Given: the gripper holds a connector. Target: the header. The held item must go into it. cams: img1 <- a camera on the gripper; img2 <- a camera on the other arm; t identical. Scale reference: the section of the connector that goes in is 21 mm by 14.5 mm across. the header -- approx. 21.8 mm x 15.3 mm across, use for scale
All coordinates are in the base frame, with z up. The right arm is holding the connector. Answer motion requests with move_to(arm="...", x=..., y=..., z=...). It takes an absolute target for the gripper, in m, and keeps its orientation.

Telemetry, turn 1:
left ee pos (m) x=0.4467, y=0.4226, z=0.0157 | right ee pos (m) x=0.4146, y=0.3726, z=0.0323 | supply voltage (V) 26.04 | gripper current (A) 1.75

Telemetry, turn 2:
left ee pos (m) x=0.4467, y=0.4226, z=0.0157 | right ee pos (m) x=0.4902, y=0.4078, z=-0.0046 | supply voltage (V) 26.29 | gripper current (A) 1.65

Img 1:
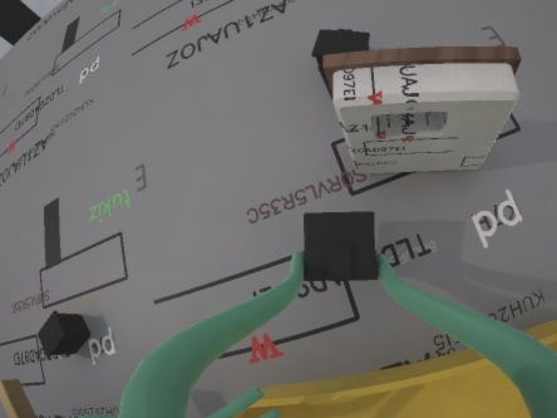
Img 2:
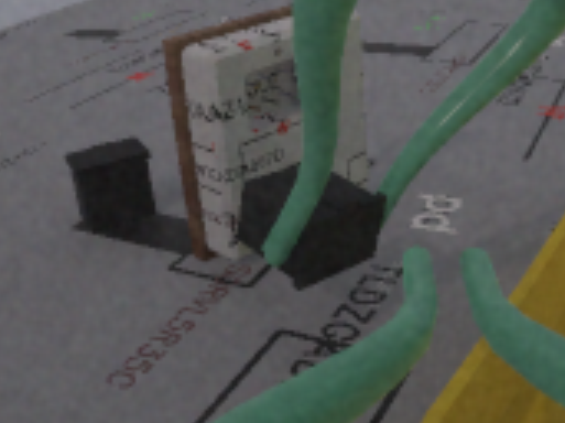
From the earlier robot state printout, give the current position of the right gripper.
x=0.4902, y=0.4078, z=-0.0046
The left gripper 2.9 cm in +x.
move_to(arm="left", x=0.4757, y=0.4226, z=0.0157)
